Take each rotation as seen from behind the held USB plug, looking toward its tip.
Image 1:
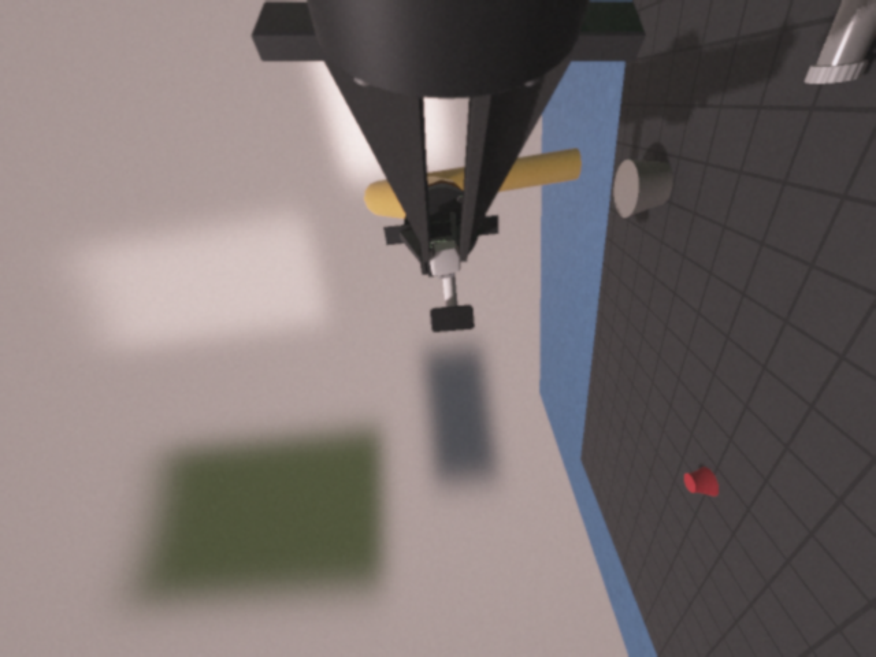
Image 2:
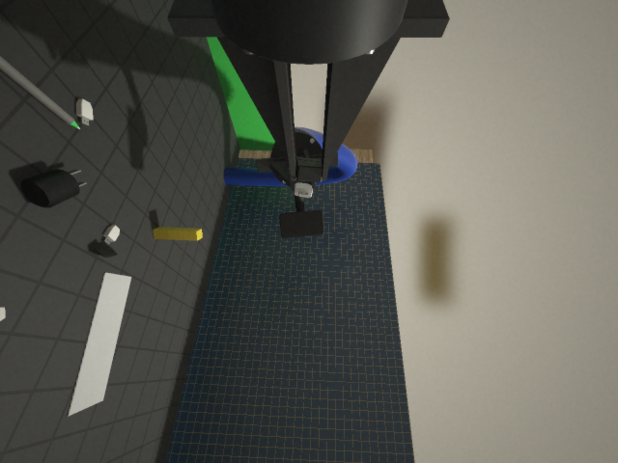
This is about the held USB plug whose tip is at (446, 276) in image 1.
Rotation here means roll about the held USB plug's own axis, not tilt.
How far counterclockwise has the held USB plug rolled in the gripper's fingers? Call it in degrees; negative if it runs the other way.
12.2
